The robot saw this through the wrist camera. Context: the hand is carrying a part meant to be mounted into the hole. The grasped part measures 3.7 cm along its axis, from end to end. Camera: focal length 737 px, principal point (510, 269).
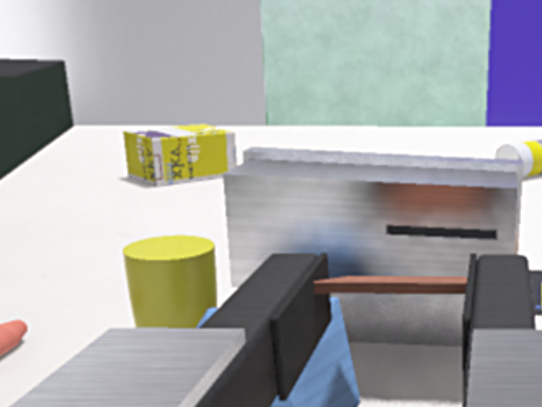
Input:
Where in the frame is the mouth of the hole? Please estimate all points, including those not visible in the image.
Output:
(441, 232)
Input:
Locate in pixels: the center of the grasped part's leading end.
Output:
(413, 281)
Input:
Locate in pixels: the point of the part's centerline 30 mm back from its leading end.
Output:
(395, 286)
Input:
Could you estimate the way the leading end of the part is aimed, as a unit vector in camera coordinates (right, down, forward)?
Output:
[0.00, -0.02, 1.00]
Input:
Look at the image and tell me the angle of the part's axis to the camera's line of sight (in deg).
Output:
8 degrees
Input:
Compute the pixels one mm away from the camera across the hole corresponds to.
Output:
3.2
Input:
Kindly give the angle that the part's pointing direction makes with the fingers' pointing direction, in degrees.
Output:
17 degrees
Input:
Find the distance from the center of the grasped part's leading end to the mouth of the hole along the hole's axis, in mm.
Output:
30 mm
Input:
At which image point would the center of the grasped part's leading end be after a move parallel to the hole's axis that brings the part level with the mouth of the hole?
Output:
(424, 247)
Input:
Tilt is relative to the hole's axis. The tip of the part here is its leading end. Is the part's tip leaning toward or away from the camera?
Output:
It's leaning away from the camera.
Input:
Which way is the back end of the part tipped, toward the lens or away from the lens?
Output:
Toward the lens
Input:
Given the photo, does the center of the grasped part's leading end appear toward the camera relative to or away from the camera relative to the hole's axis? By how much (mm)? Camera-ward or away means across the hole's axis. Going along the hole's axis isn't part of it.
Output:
Away, 6 mm
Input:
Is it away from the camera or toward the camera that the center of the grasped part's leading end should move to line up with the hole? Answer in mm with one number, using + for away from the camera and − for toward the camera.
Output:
-6
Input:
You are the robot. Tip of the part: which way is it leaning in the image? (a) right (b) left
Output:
a
